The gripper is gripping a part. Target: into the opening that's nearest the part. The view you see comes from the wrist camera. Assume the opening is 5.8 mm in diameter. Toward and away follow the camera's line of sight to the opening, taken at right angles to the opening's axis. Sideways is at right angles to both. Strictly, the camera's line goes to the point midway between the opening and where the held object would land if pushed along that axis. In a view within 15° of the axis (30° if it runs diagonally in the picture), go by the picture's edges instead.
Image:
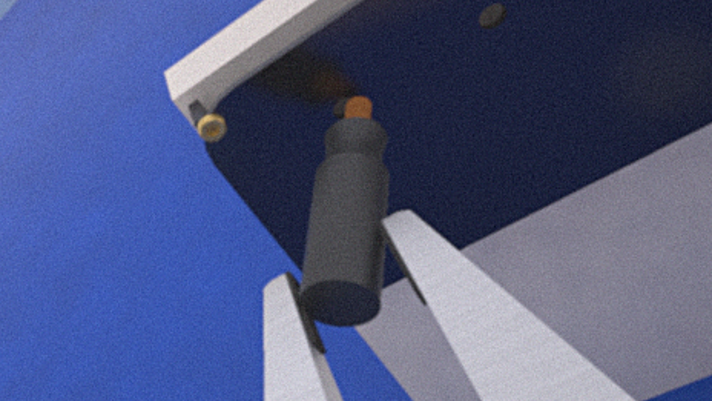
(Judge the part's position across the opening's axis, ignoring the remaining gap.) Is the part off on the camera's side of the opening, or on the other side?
the camera's side

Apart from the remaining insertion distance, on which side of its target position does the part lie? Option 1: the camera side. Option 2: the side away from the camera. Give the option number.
1

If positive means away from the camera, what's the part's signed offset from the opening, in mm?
-1 mm

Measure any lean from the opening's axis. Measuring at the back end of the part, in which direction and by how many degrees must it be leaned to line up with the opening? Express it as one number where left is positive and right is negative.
-22°

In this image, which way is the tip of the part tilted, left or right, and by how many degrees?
Right, 22 degrees

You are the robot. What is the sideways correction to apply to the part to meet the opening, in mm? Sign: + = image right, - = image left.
-3 mm

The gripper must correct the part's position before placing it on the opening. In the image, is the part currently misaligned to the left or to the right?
To the right
